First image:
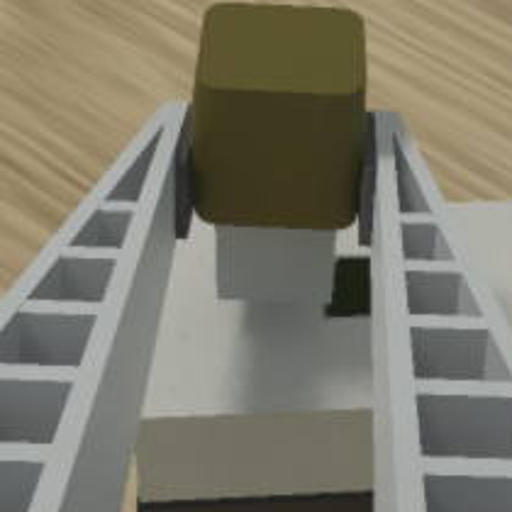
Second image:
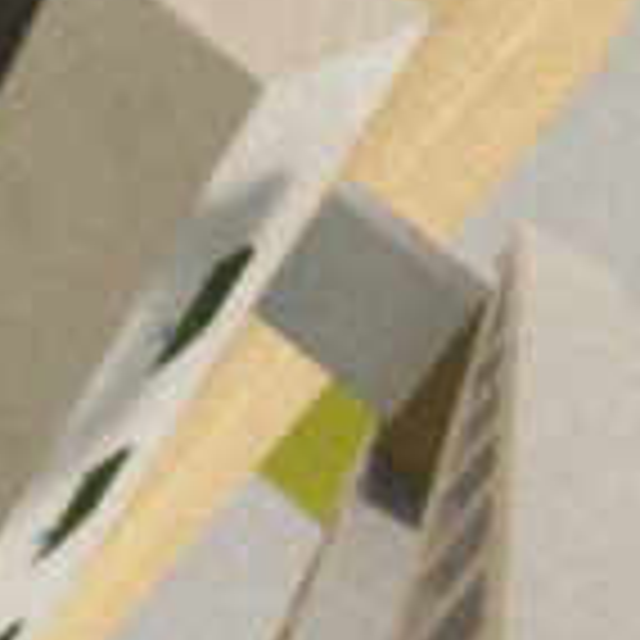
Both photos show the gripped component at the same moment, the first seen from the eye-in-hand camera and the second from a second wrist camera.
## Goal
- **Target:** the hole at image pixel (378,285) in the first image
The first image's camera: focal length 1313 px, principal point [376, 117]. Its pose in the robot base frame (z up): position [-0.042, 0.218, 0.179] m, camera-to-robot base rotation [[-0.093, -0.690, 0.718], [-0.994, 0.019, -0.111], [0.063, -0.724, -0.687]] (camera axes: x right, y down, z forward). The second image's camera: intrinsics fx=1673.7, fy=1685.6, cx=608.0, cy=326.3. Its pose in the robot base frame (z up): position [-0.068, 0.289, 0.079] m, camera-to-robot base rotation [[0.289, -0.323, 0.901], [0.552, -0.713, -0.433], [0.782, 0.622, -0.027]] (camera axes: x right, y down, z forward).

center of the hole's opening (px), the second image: [207, 304]
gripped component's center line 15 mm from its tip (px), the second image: [437, 342]
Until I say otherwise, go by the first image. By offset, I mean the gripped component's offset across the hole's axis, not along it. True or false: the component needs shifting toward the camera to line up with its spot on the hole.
False
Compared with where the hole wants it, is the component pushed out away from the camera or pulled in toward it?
Pulled in
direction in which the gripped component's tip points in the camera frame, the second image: [-0.78, -0.63, 0.03]
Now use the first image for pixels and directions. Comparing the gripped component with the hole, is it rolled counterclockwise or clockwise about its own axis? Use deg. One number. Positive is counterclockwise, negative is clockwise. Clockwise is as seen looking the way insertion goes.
-5
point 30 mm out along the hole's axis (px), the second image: [449, 499]
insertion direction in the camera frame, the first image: [-0.06, 0.72, 0.69]
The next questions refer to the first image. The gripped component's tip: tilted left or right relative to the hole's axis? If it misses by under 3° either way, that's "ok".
ok
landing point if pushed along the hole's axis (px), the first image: [275, 299]
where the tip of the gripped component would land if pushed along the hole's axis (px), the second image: [264, 202]
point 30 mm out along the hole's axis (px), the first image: [395, 122]
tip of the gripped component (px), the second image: [310, 239]
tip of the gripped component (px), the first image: [276, 272]
